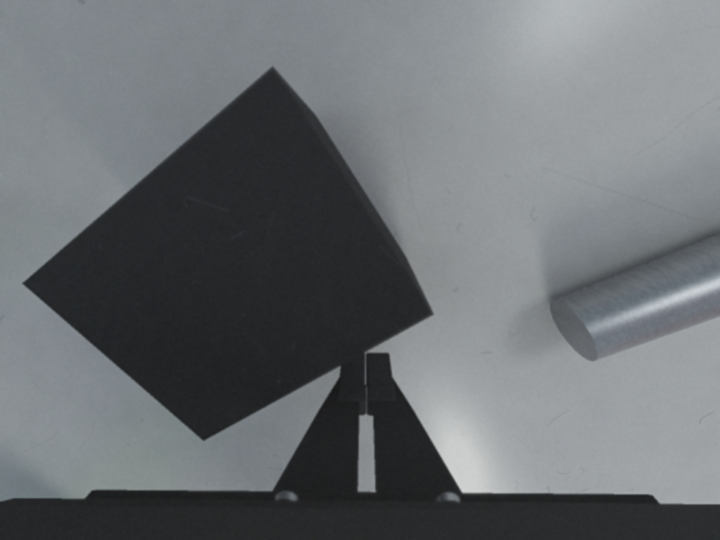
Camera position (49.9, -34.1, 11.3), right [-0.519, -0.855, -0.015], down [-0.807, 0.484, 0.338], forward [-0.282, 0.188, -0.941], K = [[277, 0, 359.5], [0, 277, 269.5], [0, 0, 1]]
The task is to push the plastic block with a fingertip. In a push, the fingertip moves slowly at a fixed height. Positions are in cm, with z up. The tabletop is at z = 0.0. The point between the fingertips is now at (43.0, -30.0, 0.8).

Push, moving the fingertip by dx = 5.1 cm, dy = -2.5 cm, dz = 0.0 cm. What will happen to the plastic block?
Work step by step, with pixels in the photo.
The push goes from (365, 359) to (354, 237).
In the photo, it goes mostly up.
The center of mass is at (263, 266). Projected to the push's height, it's at (278, 252).
The push's line passes right of the center of mass.
Pushing up, right of the center of mass, turns it counterclockwise.
Answer: It slides, and turns counterclockwise by about 25° (seen from above).

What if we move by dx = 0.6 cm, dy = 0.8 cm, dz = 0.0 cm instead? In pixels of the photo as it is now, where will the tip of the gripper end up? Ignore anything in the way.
(343, 356)

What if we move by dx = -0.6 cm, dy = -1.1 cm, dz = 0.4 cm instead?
(392, 364)

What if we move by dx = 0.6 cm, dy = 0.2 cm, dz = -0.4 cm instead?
(355, 346)
